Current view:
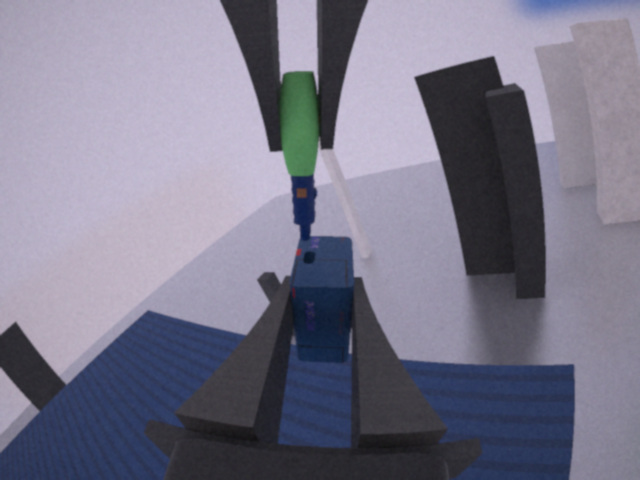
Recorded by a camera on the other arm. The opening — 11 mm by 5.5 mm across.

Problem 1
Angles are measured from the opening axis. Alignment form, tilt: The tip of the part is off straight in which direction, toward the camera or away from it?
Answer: The tip is off straight by 5° away from the camera.
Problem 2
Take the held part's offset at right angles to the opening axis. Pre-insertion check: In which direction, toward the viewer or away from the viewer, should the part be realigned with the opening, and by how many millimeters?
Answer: Toward the viewer, 2 mm
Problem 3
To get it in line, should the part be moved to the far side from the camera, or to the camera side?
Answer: To the camera side, 2 mm.
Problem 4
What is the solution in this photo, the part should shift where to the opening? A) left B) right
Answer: B
